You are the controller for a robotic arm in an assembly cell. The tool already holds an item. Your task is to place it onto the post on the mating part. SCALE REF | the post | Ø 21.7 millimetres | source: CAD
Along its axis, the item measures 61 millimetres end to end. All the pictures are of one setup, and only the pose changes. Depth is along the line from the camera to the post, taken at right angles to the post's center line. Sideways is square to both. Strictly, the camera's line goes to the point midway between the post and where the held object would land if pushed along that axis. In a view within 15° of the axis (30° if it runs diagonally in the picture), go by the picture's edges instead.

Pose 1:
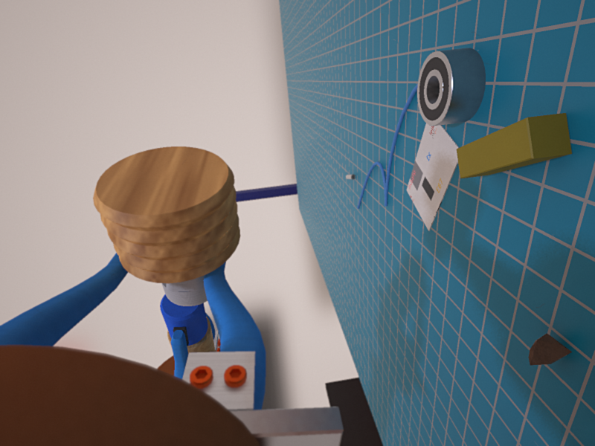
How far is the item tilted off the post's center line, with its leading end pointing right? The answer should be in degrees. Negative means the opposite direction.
2
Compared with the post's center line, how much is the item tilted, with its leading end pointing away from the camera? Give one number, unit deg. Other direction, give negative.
-6
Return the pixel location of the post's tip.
(181, 301)
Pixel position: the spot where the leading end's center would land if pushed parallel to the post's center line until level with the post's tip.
(198, 304)
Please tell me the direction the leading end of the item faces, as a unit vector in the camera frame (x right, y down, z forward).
[-0.03, 0.76, 0.65]

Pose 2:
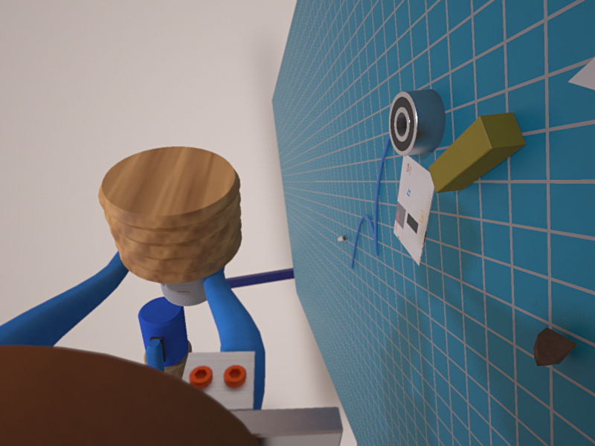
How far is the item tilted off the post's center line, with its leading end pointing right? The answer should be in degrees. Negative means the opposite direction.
4
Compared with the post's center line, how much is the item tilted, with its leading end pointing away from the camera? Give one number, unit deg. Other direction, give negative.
11
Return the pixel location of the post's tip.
(161, 309)
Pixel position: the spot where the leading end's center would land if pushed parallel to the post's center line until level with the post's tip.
(194, 309)
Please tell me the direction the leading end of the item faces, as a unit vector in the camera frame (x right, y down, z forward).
[-0.09, 0.76, 0.65]

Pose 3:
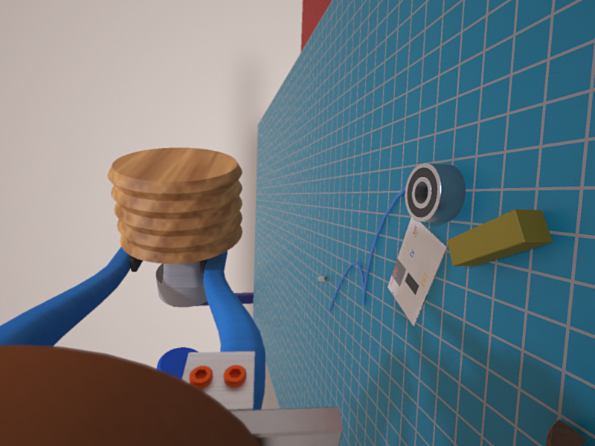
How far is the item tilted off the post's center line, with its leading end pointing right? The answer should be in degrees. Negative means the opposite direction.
11
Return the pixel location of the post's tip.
(182, 363)
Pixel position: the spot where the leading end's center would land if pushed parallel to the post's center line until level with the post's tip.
(182, 335)
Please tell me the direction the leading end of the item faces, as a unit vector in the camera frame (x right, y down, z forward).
[-0.07, 0.89, 0.44]

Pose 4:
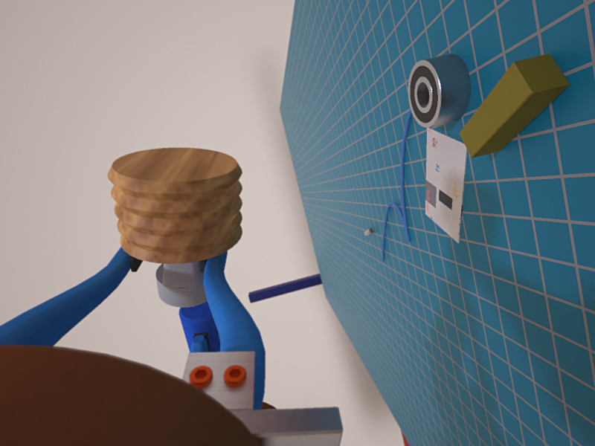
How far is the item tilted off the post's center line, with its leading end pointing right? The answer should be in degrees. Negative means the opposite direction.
-7
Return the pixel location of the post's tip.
(201, 305)
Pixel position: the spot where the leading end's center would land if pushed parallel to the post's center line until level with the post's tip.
(194, 306)
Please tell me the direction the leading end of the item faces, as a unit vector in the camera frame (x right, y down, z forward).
[-0.07, 0.89, 0.44]

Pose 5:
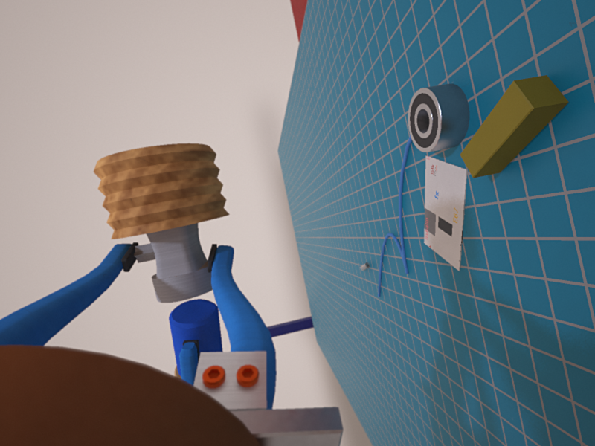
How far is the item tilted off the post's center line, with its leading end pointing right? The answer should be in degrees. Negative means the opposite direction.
5
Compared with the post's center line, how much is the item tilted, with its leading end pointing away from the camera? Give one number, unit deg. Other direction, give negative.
-17
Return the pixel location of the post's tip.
(193, 310)
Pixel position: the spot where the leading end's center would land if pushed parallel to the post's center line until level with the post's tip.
(191, 308)
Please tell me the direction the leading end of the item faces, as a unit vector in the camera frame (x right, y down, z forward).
[0.19, 0.98, 0.10]

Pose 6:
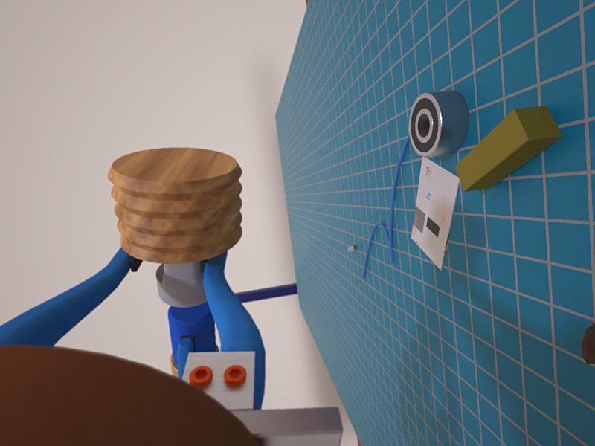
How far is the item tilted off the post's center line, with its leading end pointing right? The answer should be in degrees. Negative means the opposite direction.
0
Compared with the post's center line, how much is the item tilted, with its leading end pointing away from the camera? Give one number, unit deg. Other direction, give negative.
0
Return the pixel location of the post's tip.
(191, 307)
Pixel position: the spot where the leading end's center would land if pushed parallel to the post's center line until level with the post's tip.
(191, 307)
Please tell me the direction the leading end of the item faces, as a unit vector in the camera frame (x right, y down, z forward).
[-0.07, 0.89, 0.44]

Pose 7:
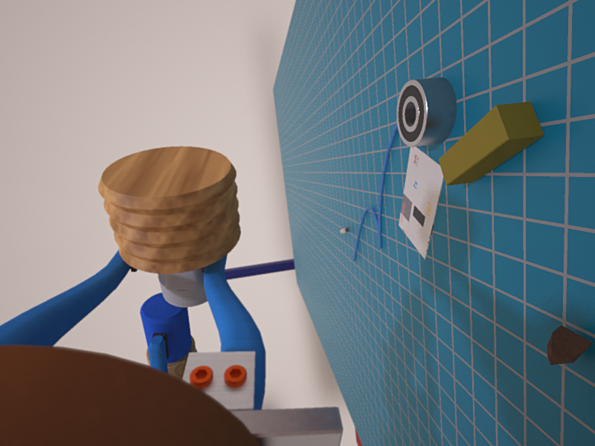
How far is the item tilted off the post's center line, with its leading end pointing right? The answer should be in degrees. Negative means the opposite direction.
3
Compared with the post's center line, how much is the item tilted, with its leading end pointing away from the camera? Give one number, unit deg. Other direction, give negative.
1
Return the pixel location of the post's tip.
(163, 305)
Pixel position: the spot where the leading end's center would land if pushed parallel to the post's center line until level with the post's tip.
(194, 304)
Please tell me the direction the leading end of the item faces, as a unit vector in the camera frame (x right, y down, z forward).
[-0.03, 0.83, 0.55]

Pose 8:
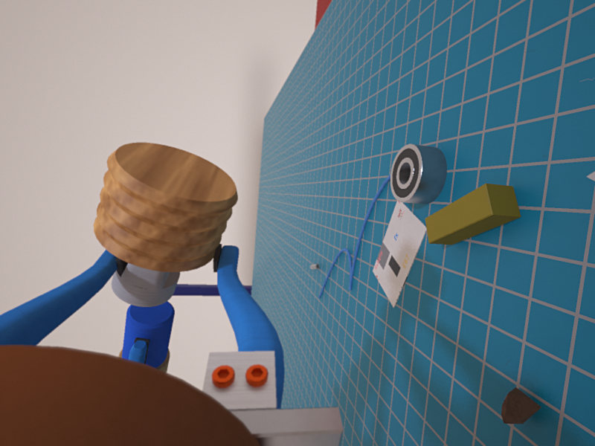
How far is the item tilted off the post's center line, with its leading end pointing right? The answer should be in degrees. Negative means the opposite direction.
-7
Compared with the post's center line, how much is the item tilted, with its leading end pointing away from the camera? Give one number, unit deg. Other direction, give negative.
3
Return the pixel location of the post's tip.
(151, 310)
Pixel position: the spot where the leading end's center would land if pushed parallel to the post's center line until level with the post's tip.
(141, 308)
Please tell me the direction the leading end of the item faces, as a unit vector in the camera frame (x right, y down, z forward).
[-0.42, 0.82, 0.40]
